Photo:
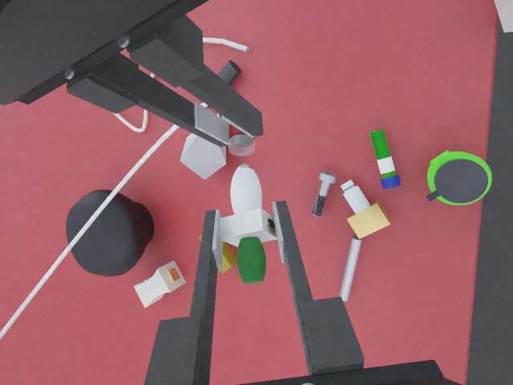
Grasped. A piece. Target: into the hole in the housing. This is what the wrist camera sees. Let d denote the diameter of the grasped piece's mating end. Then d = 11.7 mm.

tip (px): (243,165)
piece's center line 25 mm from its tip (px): (246,196)
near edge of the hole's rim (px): (241,146)
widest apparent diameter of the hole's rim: 16 px
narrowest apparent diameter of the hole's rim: 8 px
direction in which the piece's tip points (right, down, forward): [-0.09, -0.90, 0.42]
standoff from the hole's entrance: 10.9 mm
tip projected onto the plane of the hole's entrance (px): (244,151)

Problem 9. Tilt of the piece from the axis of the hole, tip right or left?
left

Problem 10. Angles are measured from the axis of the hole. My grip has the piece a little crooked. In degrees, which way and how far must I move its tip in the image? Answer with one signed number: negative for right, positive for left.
-4.3°

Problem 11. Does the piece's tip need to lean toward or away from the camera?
It needs to lean toward the camera.

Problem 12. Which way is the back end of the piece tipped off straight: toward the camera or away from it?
The back end is tipped toward the camera.
